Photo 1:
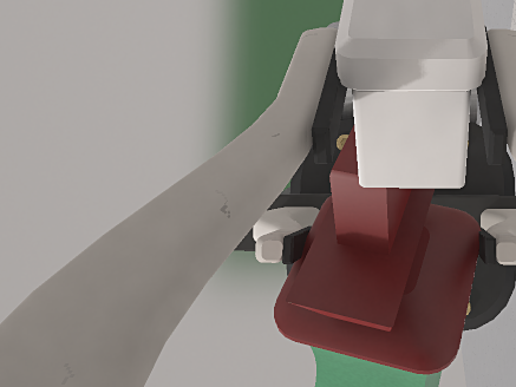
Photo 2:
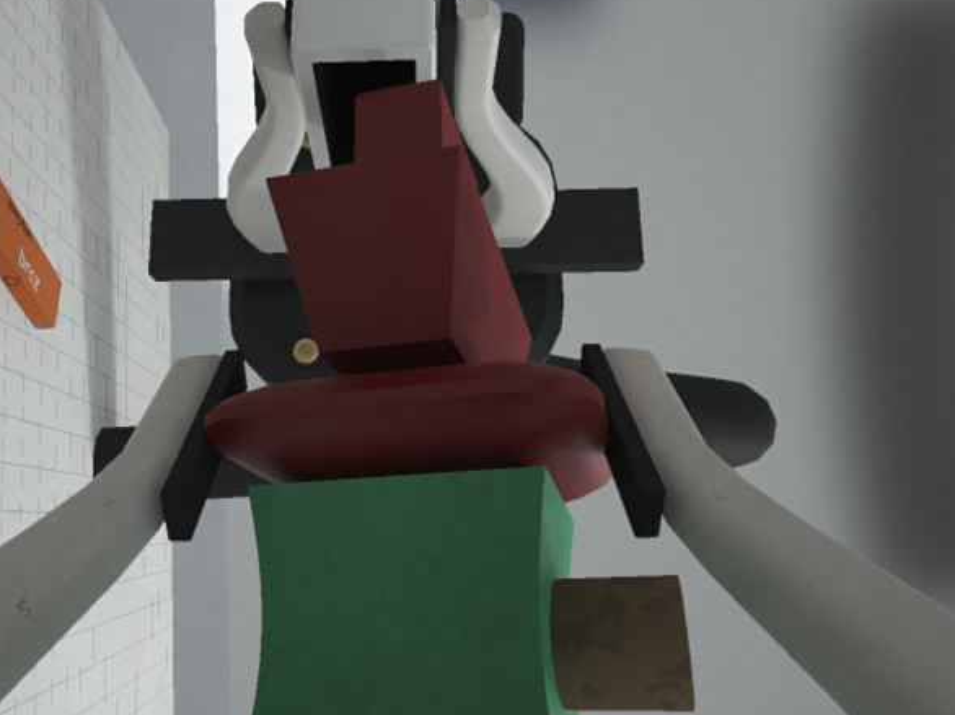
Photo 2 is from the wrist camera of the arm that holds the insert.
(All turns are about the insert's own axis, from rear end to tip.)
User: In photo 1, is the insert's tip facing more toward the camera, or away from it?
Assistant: toward

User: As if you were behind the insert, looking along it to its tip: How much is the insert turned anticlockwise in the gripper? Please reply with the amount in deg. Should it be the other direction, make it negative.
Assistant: +14

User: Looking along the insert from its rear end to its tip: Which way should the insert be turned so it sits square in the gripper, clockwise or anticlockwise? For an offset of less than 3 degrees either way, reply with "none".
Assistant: clockwise
